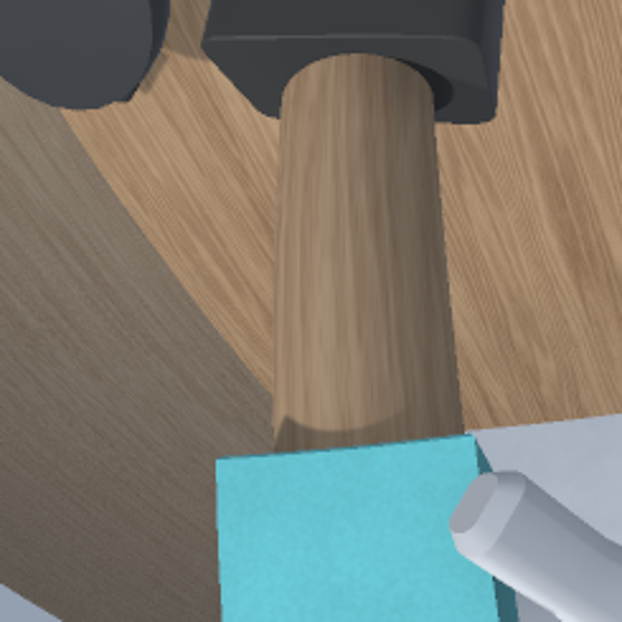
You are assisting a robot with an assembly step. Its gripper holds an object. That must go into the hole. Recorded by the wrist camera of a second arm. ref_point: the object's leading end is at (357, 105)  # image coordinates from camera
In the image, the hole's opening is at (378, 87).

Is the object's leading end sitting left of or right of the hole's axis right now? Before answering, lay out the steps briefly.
Tip at (357, 105), hole at (378, 87)
Gap along the axis ≈ 4.5 mm
Pushed straight in, it lands at (360, 82)
Its miss has a component of 18.6 px left
Scale that way ≈ 5.37 px/mm
Offset = 18.6 / 5.37 = 3.5 mm
So: Left
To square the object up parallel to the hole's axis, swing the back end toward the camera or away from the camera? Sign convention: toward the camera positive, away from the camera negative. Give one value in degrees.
-17
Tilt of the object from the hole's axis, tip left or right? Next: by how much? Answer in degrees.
Left, 6°
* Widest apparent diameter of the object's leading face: 151 px
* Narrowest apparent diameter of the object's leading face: 95 px
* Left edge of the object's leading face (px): (281, 102)
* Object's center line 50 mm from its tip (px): (365, 370)
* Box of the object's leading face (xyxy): [282, 54, 433, 148]
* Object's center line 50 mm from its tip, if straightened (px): (328, 385)
